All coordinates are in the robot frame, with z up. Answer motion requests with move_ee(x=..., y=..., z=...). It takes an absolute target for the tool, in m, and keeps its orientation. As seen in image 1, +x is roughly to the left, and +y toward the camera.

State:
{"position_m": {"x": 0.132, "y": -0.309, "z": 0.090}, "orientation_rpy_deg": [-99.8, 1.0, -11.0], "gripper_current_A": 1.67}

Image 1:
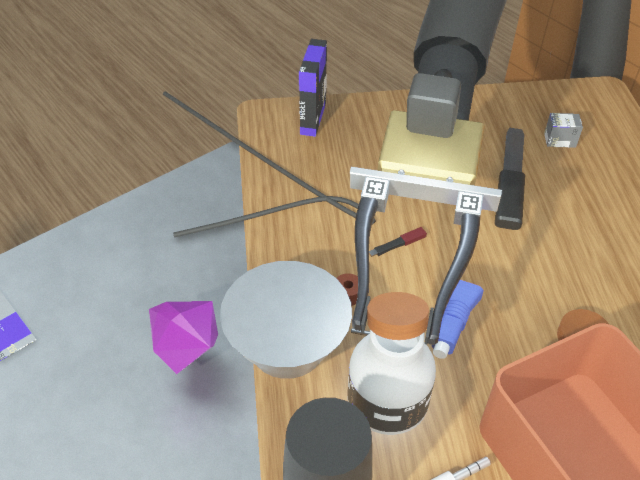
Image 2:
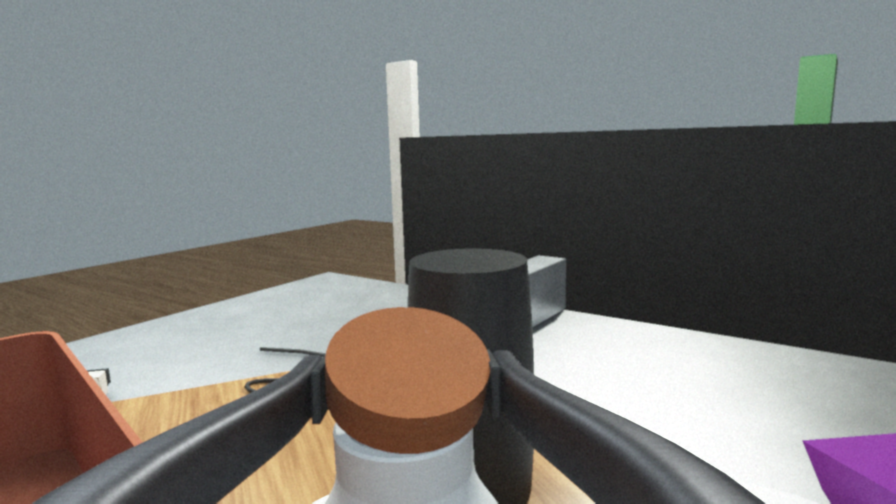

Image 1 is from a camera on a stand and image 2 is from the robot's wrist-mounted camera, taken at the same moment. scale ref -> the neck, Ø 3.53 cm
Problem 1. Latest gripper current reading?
1.67 A

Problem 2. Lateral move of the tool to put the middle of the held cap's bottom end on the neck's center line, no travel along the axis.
move_ee(x=0.131, y=-0.307, z=0.090)
